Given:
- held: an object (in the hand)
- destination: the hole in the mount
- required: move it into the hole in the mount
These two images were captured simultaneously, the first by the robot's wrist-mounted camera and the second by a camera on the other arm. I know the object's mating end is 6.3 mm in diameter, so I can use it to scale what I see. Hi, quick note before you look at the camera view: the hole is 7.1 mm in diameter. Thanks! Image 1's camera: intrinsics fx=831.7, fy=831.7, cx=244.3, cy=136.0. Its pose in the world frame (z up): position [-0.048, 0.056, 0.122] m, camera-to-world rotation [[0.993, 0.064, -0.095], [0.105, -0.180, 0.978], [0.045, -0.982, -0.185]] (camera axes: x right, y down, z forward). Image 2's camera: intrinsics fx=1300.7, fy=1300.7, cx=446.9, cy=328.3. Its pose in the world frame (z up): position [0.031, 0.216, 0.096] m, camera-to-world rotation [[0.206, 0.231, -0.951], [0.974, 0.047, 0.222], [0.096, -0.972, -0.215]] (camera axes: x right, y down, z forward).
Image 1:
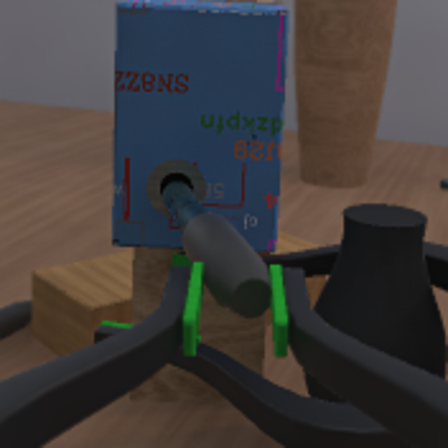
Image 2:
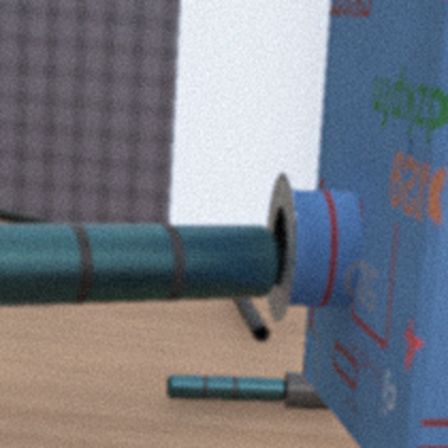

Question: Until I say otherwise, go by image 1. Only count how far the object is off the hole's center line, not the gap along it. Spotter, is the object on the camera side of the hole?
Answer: No

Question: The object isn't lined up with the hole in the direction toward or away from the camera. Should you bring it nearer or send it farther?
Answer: Nearer
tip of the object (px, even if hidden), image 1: [176, 194]
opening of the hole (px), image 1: [176, 188]
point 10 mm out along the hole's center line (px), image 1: [172, 200]
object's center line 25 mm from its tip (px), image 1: [201, 229]
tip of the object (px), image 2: [270, 261]
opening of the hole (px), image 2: [279, 247]
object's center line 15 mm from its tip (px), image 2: [98, 263]
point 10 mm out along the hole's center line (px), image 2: [160, 242]
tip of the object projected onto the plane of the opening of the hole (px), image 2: [278, 261]
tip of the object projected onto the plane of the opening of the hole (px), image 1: [176, 194]

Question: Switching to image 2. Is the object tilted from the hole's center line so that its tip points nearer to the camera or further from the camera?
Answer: further
